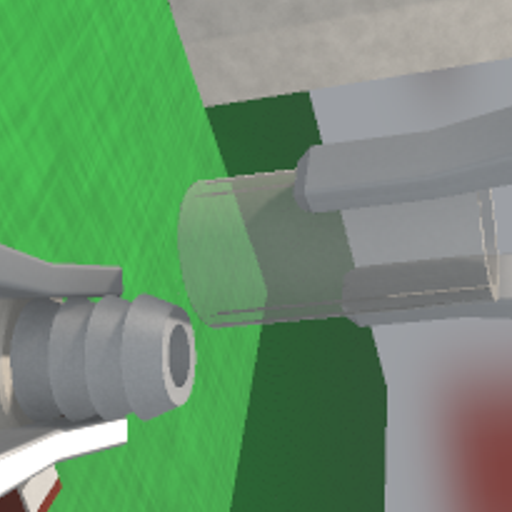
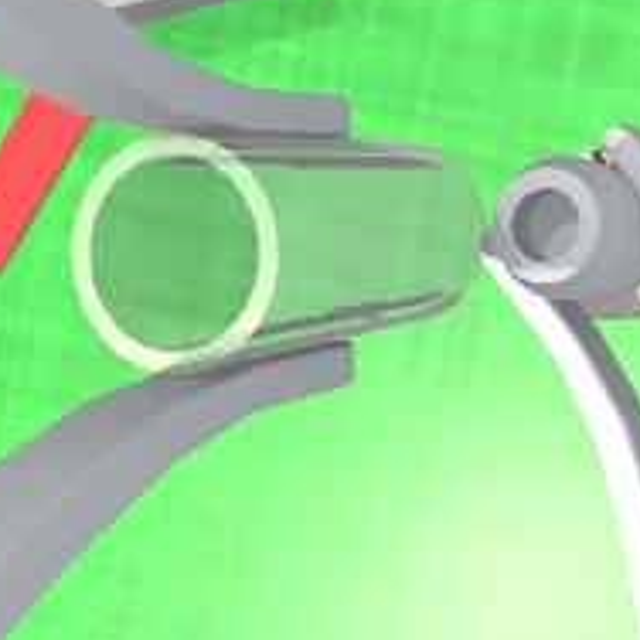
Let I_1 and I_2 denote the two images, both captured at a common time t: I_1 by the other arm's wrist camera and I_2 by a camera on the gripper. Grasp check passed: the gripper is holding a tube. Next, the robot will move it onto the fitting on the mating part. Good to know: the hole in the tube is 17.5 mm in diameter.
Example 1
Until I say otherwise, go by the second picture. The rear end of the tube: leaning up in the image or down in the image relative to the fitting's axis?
down
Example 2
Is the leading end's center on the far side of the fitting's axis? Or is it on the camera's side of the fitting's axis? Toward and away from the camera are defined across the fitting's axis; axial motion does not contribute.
far side
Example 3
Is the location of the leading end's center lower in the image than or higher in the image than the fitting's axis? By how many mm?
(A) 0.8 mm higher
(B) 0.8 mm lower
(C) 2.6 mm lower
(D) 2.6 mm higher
C
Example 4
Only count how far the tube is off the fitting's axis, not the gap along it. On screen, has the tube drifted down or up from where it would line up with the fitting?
Down
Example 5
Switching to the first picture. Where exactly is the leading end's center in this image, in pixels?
(207,255)
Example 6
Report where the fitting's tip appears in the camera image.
(179,355)
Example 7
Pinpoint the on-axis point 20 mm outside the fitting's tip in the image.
(325,351)
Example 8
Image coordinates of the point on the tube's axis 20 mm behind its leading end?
(341,240)
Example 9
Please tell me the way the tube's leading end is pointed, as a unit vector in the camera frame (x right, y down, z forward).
[-0.98, 0.10, 0.20]
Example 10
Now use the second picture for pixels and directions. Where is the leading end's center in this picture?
(406,231)
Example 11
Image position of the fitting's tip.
(545,224)
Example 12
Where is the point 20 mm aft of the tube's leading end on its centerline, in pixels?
(308,240)
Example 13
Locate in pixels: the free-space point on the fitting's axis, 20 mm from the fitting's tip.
(465,214)
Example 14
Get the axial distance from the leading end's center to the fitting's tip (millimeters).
1.2
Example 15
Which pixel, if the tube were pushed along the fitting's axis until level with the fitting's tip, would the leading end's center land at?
(411,231)
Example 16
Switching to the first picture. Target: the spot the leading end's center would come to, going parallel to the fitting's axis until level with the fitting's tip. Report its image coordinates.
(199,255)
